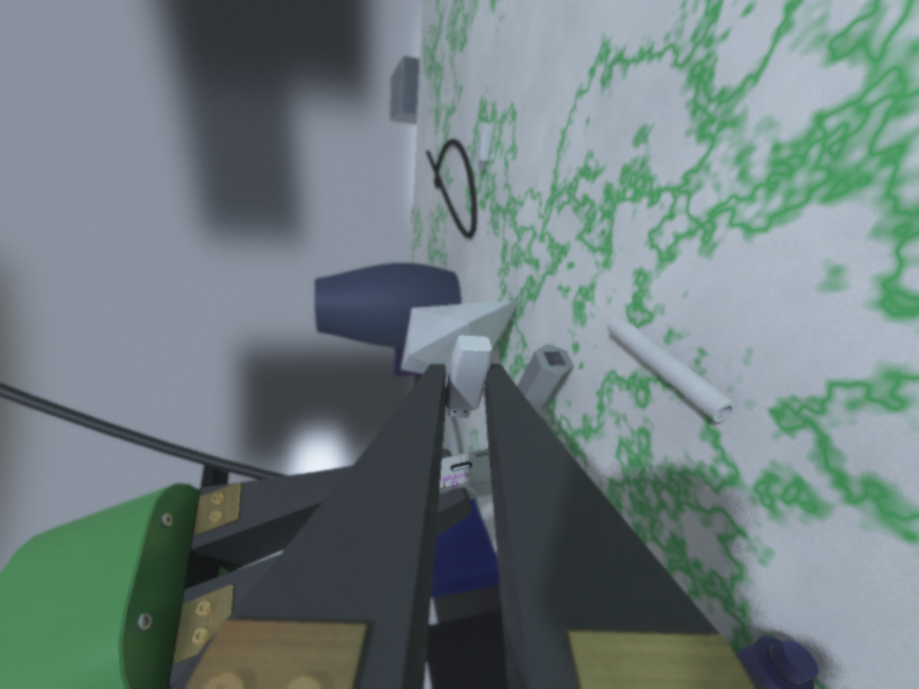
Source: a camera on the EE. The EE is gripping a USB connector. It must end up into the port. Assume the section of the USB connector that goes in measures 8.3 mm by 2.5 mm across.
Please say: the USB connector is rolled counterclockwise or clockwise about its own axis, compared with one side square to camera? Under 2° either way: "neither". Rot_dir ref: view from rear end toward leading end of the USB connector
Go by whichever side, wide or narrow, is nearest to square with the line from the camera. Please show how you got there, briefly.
Across its leading end, its midline runs from (447, 414) to (469, 415)
Square to the camera, that would run from (447, 412) to (469, 417)
So it's rolled about 15° counterclockwise
Final answer: counterclockwise
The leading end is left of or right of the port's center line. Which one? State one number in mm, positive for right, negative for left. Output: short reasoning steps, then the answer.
Leading end at (458, 414), port at (461, 466)
Gap along the axis ≈ 27.4 mm
Pushed straight in, it lands at (459, 457)
Its miss has a component of 1.3 px left
Scale that way ≈ 2.48 px/mm
Offset = 1.3 / 2.48 = 0.5 mm
Final answer: -0.5
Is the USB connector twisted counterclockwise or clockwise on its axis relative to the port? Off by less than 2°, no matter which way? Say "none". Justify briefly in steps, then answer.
Across its leading end, its midline runs from (447, 414) to (469, 415)
Matched to the port, that would run from (447, 415) to (469, 413)
So it's rolled about 9° clockwise
Final answer: clockwise
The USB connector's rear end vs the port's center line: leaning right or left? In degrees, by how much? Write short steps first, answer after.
Leading end at (458, 414)
30 mm back along its center line: (472, 350)
If it were straight, that would be at (456, 352)
The difference has a component of 16.4 px right
At about 3.28 px/mm, that's 16.4 / 3.28 = 5.0 mm
Its rear end leans asin(5.0 / 30) = 10° that way, so its leading end points left
Final answer: right, 10°
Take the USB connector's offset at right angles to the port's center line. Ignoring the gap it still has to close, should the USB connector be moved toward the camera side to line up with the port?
Yes
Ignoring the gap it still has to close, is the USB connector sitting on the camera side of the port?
No
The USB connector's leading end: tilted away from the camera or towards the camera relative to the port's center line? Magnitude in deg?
towards, 2°
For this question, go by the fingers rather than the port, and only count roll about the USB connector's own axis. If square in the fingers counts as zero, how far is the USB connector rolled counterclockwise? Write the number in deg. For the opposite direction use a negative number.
+6
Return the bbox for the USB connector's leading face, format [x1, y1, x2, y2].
[447, 412, 469, 417]
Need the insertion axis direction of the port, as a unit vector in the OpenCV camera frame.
[0.04, 0.74, 0.68]
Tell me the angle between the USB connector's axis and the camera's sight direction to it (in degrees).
42°
